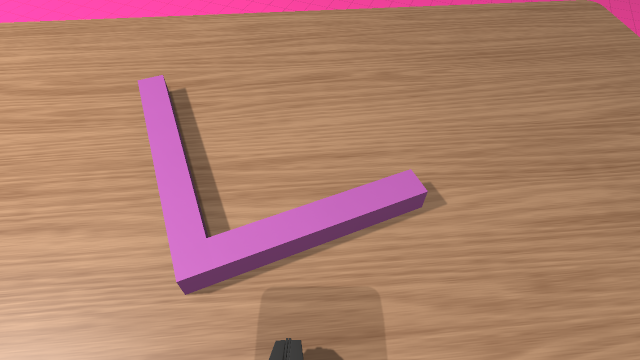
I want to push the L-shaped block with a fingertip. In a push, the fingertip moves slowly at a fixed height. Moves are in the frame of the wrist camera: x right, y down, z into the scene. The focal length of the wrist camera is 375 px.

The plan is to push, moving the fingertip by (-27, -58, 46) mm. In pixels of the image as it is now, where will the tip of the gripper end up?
(242, 194)

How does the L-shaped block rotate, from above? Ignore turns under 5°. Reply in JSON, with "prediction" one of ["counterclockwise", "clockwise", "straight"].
{"prediction": "straight"}

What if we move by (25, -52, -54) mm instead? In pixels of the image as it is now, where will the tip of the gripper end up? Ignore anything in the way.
(373, 237)

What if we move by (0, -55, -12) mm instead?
(286, 209)
